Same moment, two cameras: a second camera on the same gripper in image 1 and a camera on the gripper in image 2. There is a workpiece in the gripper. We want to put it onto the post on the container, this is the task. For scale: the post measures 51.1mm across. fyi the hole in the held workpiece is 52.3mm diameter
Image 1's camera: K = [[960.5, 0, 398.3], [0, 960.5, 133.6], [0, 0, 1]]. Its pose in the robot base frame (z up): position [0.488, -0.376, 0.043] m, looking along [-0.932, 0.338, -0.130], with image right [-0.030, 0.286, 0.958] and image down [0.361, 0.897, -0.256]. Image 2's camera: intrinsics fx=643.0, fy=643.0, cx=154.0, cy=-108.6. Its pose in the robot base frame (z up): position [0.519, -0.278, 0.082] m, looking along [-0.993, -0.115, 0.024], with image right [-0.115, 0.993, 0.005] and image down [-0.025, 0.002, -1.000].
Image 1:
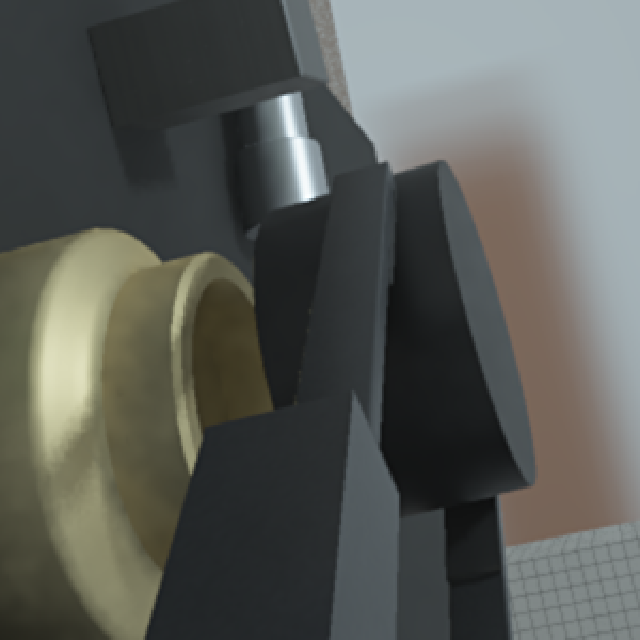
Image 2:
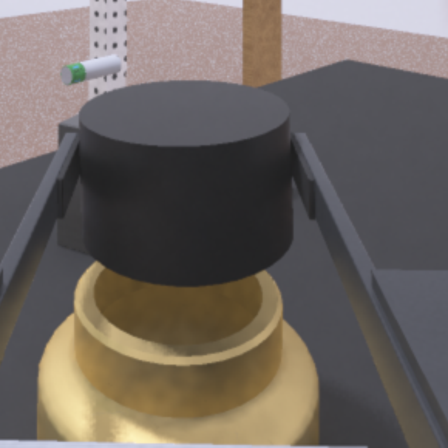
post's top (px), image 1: (245, 402)
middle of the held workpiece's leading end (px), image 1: (316, 362)
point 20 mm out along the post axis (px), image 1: (361, 375)
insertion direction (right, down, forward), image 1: [-0.96, 0.26, 0.13]
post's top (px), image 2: (177, 288)
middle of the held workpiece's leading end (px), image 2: (187, 226)
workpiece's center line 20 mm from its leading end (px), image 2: (184, 149)
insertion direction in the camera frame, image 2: [-0.01, 1.00, -0.02]
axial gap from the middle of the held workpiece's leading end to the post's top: 10.7 mm
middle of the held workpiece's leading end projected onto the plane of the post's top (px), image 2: (186, 267)
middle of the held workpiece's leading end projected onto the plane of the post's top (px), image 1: (258, 376)
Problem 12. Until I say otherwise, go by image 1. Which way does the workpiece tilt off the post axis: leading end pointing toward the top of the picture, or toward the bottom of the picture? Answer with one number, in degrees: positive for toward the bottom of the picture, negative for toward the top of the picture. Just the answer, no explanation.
2
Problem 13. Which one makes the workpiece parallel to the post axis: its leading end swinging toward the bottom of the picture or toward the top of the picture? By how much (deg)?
up, 2°
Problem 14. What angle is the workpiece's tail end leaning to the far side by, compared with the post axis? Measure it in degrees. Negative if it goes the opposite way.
-1
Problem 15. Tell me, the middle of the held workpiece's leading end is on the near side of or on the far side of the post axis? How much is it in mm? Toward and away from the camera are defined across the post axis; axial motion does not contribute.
far side, 8.8 mm
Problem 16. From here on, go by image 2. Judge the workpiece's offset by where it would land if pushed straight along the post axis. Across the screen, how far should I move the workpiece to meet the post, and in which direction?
2.3 mm to the left
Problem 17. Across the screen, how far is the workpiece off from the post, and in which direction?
2.3 mm to the right
